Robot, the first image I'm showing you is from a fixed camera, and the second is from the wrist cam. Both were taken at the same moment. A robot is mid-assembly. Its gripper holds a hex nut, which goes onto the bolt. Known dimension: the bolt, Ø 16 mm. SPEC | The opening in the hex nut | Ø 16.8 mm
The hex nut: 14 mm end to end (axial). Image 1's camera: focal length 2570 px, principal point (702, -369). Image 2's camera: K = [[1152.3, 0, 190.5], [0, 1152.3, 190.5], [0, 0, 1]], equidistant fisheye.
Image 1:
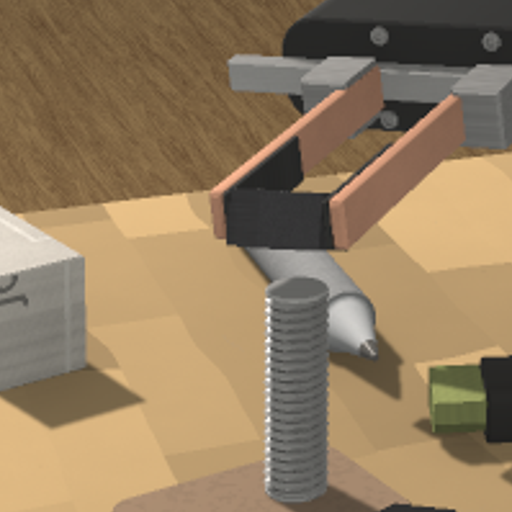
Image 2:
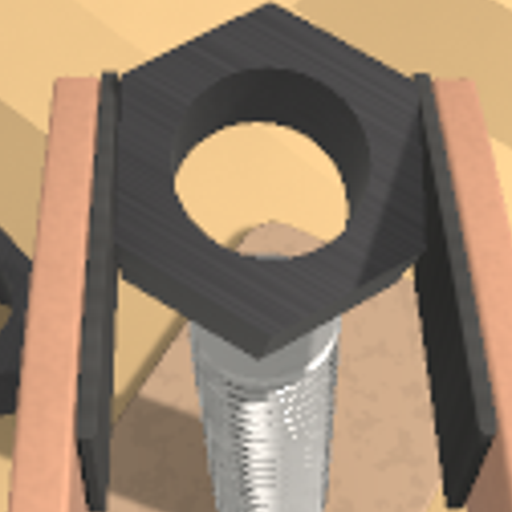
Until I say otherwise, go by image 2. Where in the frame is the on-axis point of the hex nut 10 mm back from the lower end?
(268, 173)
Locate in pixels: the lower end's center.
(259, 205)
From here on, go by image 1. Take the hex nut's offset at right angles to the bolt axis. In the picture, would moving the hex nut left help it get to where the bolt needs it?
No
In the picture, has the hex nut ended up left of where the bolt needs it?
Yes
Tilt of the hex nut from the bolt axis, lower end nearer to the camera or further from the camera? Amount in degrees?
Nearer, 19.2 degrees
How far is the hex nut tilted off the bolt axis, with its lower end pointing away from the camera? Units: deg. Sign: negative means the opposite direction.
-19.2
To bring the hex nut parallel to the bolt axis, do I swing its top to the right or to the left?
Left
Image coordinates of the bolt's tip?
(297, 287)
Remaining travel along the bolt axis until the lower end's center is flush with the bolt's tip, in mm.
11.8 mm
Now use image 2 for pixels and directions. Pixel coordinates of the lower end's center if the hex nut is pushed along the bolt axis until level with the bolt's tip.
(262, 271)
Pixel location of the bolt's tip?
(264, 314)
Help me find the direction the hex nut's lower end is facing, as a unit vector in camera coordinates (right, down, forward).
[-0.02, 0.29, 0.96]
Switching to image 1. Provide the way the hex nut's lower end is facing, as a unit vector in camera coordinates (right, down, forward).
[-0.05, 0.97, -0.22]
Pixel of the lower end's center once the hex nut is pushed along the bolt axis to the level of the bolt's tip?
(286, 295)
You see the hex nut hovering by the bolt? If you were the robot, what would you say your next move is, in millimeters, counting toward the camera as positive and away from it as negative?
-4.5 mm
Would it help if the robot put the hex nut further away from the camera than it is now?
Yes
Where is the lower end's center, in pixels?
(287, 248)
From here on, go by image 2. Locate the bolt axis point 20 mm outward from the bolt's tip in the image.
(259, 199)
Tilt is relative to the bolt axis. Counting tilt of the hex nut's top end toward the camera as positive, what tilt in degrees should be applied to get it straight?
-19.1°
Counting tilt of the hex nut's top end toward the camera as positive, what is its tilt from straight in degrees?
19.1°
